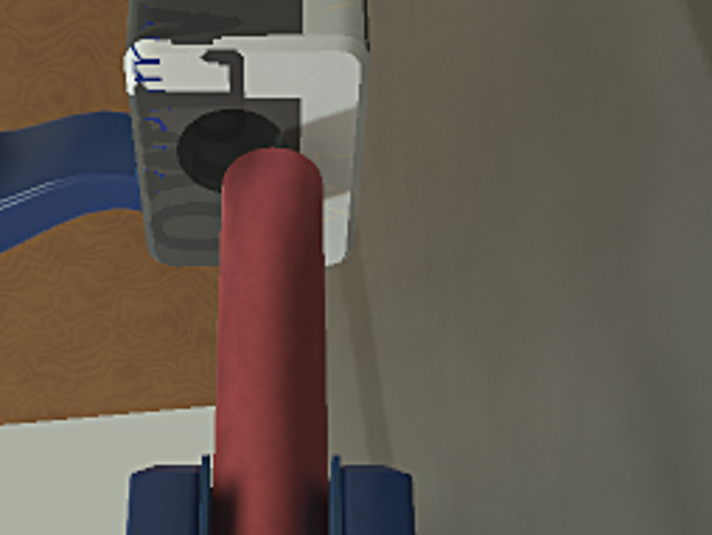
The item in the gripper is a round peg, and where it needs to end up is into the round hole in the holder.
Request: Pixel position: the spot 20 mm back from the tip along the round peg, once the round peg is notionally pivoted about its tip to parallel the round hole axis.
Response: [273, 315]

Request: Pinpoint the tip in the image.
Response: [272, 177]

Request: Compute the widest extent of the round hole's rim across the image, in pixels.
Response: 111

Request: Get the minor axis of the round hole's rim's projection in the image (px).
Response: 85

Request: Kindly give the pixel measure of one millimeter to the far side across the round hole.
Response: 6.8

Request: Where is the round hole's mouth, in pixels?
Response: [232, 153]

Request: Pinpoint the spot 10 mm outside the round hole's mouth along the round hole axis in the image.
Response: [231, 220]

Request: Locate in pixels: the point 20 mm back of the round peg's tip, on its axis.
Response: [271, 314]

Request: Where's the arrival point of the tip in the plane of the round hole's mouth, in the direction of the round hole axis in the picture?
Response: [272, 176]

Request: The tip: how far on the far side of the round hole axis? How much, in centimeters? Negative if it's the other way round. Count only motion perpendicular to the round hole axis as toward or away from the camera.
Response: 0.4

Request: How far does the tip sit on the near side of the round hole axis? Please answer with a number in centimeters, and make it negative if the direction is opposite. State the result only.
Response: -0.4
